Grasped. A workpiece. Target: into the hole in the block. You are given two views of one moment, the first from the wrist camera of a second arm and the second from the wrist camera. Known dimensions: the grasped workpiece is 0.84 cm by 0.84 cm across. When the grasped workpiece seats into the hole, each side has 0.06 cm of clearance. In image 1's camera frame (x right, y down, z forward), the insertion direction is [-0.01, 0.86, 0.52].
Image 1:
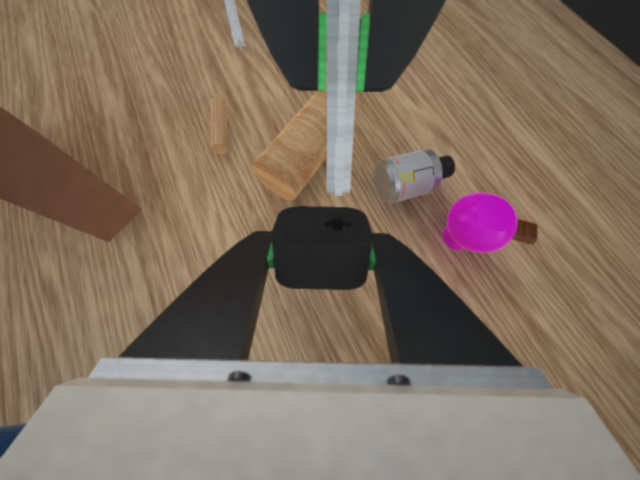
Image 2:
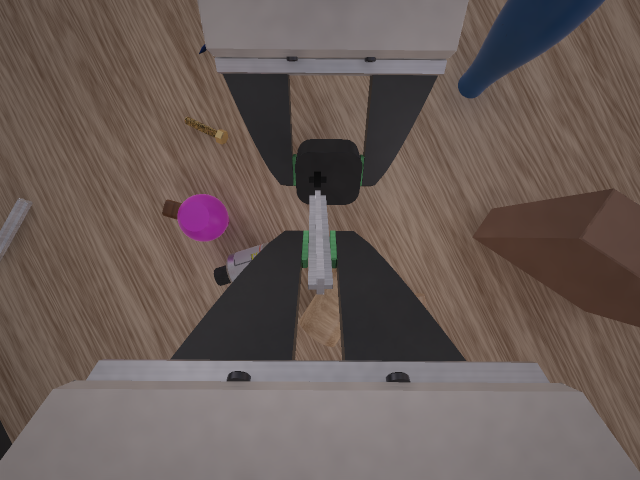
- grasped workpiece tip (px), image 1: x=338, y=191
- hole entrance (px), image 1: x=337, y=224
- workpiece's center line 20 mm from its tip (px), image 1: x=339, y=132
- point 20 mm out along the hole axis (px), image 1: x=340, y=169
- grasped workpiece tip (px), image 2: x=317, y=197
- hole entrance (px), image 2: x=317, y=179
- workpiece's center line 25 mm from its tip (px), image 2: x=318, y=226
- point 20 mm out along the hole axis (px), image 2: x=317, y=199
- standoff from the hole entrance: 10.9 mm
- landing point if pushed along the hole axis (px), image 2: x=317, y=187
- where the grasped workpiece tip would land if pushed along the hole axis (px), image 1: x=336, y=218

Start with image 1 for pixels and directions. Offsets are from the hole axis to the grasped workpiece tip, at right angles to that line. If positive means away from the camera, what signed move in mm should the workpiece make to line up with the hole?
-4.5 mm

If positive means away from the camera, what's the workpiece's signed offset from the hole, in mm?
+4.5 mm

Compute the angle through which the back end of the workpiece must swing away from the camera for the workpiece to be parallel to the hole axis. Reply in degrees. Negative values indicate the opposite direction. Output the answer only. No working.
1

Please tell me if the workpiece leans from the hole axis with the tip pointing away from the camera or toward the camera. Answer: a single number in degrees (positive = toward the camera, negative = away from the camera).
-1

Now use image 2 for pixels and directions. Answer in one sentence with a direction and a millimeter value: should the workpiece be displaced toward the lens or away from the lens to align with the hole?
It should be displaced 4.5 mm toward the lens.
